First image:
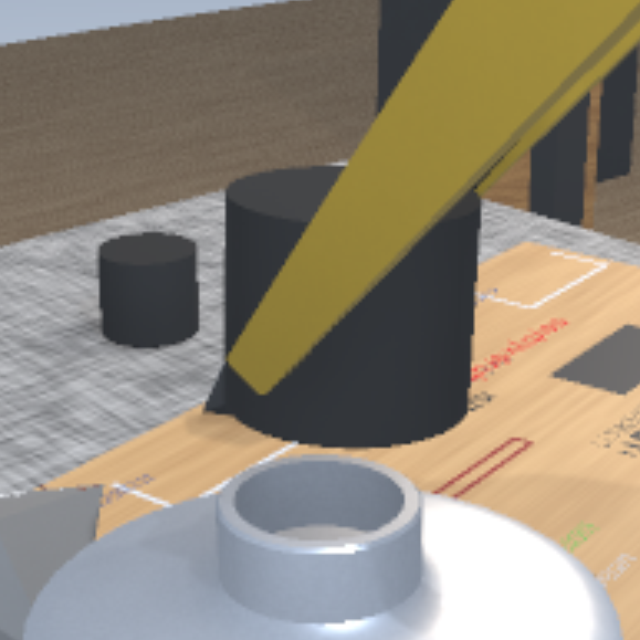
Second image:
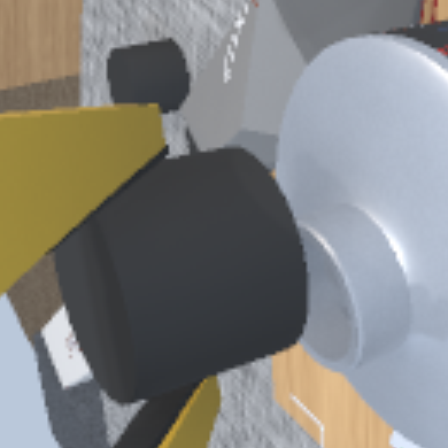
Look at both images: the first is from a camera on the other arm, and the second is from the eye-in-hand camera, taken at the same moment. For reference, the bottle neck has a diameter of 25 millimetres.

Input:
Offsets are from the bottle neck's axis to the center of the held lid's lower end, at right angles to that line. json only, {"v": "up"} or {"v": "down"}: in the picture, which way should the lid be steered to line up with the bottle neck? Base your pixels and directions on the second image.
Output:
{"v": "down"}
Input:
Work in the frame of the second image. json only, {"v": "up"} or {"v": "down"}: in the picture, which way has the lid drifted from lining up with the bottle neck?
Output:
{"v": "up"}
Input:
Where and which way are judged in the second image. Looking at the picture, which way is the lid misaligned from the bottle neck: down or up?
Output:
Up
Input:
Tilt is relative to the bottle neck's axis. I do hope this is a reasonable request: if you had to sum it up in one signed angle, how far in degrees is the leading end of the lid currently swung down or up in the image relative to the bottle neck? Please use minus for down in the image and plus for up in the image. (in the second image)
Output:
-3°
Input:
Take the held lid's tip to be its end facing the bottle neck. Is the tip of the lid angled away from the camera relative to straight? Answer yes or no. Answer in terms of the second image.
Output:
yes
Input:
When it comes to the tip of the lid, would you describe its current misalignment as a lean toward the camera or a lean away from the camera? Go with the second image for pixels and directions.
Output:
Away
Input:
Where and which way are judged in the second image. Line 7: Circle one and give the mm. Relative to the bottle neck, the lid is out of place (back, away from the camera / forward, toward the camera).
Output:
Forward, toward the camera, 3.8 mm
